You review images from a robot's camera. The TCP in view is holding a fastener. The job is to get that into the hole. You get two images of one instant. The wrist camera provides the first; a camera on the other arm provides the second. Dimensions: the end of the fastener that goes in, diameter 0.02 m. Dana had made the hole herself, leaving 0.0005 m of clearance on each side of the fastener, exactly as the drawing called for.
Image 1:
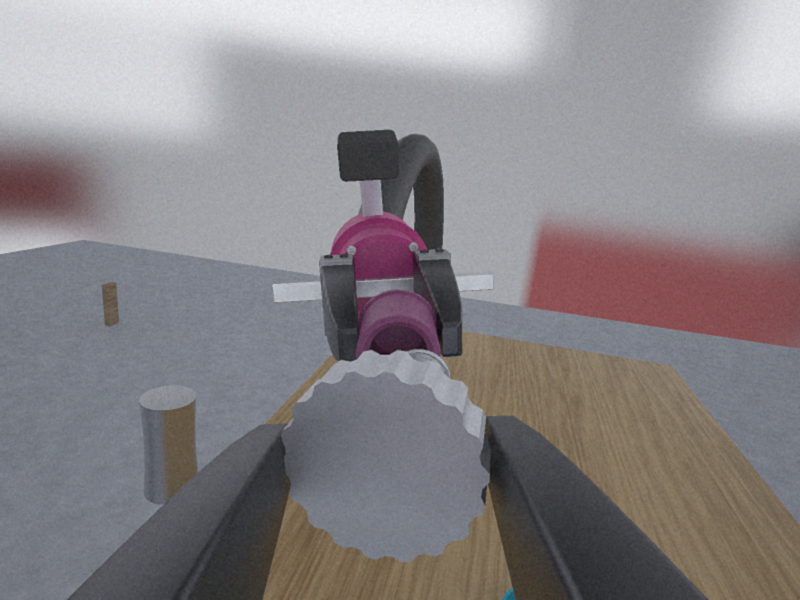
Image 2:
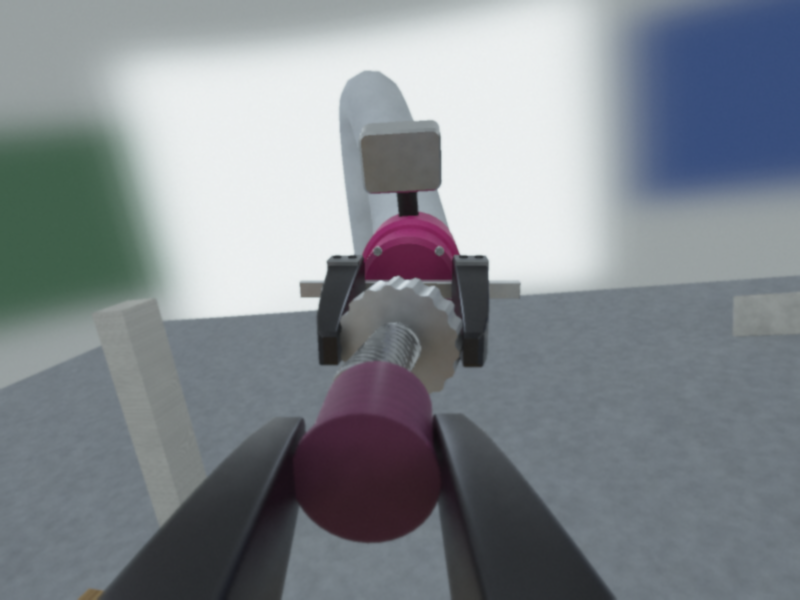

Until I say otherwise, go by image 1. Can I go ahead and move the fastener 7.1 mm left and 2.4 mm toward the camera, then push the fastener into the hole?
Not yet. Swing the fastener's rear end 12.7 degrees right, pivoting on its tip. Then make that move, and guide it straight in.
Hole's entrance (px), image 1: (398, 355)
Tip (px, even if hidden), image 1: (421, 376)
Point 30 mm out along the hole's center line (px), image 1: (399, 393)
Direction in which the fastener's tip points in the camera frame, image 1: [0.22, -0.27, 0.94]
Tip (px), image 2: (359, 394)
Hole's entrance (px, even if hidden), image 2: (378, 410)
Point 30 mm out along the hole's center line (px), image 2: (386, 366)
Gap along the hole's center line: 13.6 mm
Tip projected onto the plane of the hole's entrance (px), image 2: (353, 416)
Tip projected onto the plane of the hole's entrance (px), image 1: (419, 360)
